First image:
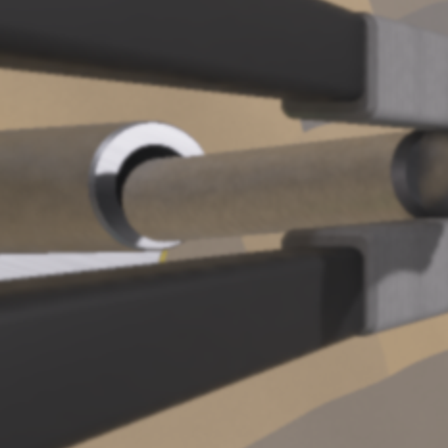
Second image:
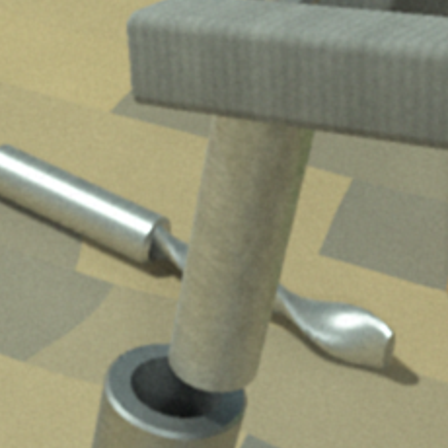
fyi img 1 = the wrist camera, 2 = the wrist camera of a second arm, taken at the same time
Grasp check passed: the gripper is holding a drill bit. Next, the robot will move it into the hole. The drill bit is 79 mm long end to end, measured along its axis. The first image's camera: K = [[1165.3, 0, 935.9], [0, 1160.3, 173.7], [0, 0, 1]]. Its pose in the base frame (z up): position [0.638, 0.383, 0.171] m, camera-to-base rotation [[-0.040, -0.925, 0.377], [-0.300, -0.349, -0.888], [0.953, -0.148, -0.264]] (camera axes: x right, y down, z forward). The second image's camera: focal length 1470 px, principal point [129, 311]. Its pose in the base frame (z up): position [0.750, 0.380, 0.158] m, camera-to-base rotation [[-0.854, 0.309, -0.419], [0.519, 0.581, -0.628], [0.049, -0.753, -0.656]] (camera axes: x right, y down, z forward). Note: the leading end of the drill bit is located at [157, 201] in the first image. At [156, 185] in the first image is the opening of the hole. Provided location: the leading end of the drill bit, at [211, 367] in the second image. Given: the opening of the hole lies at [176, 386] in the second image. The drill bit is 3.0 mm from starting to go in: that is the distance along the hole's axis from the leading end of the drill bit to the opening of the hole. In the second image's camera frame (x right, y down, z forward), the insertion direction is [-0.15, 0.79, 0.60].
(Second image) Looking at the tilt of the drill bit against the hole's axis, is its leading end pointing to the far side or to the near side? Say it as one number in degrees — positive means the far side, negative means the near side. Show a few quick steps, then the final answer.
If it were straight, the drill bit would be seen about 52° from end-on
It's seen about 49° from end-on
Its rear end leans 52 - 49 = 3° to the near side, so its leading end points to the far side
Answer: 3
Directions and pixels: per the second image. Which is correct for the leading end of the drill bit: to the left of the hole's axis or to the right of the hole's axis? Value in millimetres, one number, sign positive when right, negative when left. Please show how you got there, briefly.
Leading end at [211, 367], hole at [176, 386]
Gap along the axis ≈ 3.0 mm
Pushed straight in, it lands at [206, 391]
Its miss has a component of 29.9 px right
Scale that way ≈ 10.14 px/mm
Offset = 29.9 / 10.14 = 2.9 mm
Answer: 2.9
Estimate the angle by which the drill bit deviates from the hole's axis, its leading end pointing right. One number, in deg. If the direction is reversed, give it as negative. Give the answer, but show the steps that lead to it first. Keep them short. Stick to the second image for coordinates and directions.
Leading end at [211, 367]
20 mm back along its center line: [247, 200]
If it were straight, that would be at [253, 197]
The difference has a component of 5.3 px left
At about 11.23 px/mm, that's 5.3 / 11.23 = 0.5 mm
Its rear end leans asin(0.5 / 20) = 1° that way, so its leading end points right
Answer: 1
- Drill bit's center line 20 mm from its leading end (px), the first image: [306, 186]
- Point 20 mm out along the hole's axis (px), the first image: [301, 179]
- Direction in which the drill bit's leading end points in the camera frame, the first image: [-0.95, 0.08, 0.30]
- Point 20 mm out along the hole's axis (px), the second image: [214, 220]
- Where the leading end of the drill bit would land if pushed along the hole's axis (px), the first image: [135, 202]
